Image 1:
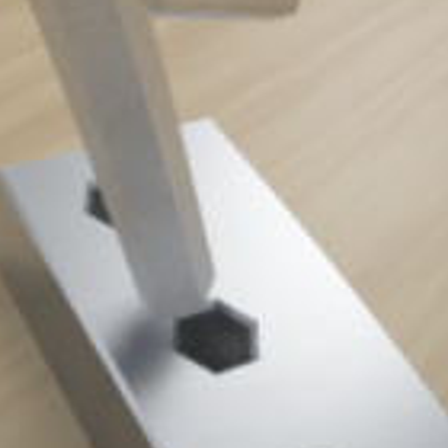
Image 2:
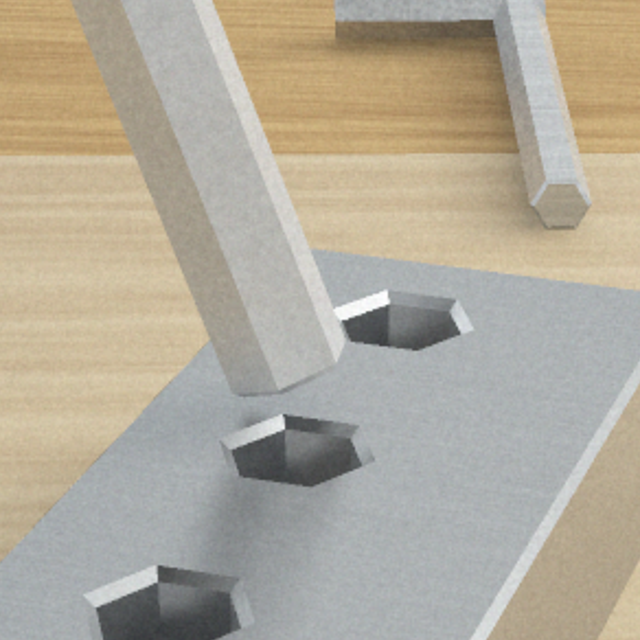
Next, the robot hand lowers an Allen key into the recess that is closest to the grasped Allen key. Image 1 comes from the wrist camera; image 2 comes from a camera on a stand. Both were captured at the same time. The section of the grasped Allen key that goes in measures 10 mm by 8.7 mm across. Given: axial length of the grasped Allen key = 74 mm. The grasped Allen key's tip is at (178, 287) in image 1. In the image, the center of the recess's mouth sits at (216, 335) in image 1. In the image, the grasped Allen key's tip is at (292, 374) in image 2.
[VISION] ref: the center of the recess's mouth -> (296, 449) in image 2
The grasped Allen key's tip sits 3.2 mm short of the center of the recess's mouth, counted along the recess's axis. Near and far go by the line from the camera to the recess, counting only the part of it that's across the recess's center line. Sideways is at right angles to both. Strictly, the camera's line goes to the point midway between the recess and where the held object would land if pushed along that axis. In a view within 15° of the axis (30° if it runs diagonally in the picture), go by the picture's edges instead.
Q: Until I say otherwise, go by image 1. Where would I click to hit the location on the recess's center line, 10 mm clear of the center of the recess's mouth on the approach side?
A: (232, 280)

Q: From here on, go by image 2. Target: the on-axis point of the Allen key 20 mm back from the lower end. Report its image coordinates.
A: (197, 138)

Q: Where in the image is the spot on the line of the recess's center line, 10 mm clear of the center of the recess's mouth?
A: (293, 330)

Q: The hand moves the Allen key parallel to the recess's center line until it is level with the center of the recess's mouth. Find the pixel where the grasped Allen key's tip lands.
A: (293, 410)

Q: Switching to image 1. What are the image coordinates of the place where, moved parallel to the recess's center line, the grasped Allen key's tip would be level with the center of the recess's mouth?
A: (173, 305)

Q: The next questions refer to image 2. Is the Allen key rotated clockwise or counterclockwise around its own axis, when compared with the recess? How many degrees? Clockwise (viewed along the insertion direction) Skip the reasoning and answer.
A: 18.4° clockwise

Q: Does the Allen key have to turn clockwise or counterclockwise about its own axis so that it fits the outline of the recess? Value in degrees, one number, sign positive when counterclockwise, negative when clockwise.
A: 18.4

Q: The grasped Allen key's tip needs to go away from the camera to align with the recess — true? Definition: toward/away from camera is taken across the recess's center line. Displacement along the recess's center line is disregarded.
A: no

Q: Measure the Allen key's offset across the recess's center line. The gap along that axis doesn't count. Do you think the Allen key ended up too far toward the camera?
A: No

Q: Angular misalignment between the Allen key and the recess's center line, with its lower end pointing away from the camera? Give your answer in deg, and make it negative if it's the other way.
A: -7.6

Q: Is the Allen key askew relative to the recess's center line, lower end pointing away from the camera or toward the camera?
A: toward

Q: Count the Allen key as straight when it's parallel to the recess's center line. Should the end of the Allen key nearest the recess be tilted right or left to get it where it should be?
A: left
